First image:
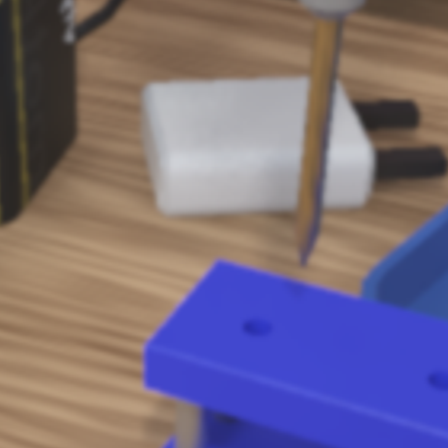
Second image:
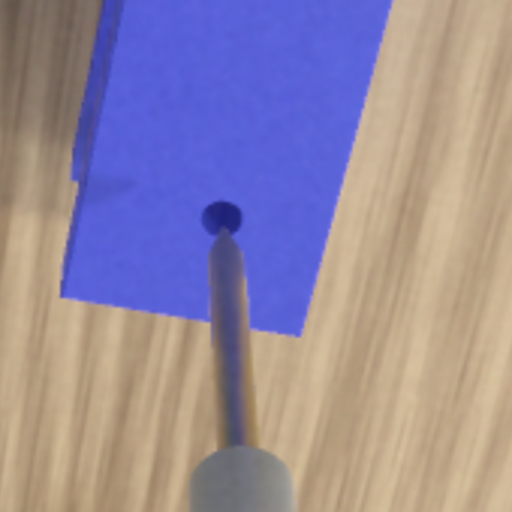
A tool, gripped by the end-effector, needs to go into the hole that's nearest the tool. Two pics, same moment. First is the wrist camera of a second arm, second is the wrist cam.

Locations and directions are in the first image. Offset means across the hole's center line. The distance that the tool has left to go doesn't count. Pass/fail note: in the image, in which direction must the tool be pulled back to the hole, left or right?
Left

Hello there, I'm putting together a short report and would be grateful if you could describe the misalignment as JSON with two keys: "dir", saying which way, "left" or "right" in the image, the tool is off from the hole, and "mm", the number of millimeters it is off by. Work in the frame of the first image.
{"dir": "right", "mm": 5.6}
